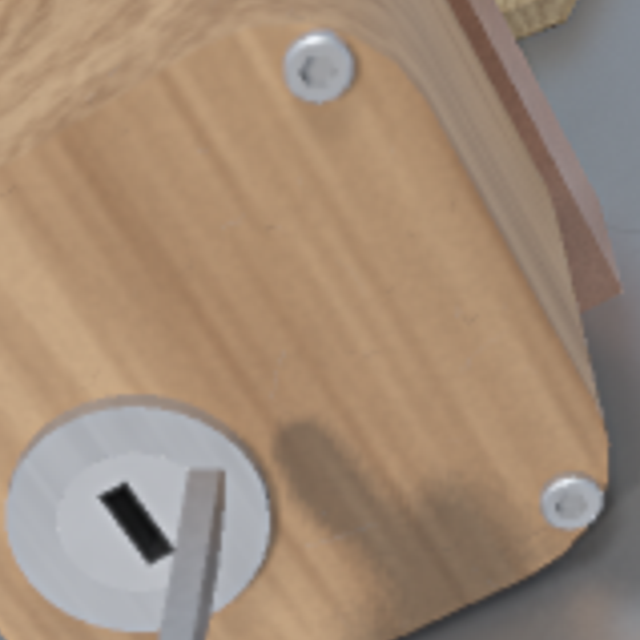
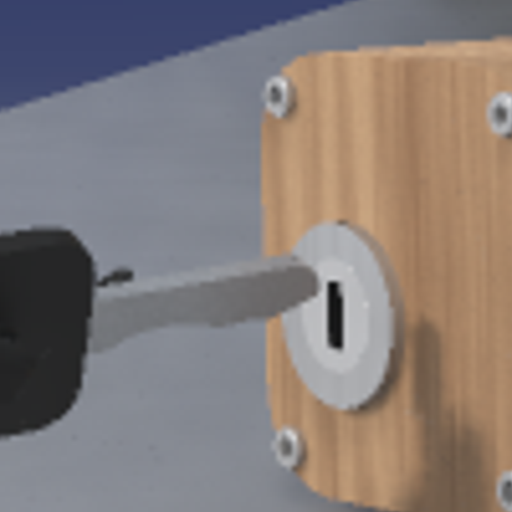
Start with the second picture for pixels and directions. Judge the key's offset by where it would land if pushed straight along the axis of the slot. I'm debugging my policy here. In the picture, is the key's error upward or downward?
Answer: Upward
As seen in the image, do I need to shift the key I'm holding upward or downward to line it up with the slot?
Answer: downward
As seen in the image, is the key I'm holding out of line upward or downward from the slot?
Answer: upward
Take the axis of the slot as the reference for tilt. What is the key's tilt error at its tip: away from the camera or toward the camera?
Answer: The tip is off by 10° toward the camera.
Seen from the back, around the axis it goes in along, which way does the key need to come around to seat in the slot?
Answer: Counterclockwise
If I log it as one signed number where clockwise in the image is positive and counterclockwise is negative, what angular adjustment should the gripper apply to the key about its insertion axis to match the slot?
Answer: -30°
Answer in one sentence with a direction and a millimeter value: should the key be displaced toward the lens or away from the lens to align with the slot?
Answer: It should be displaced 12 mm away from the lens.
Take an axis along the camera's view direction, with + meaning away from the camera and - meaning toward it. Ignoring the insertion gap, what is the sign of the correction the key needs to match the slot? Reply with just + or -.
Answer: +
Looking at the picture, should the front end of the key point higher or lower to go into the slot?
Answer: lower
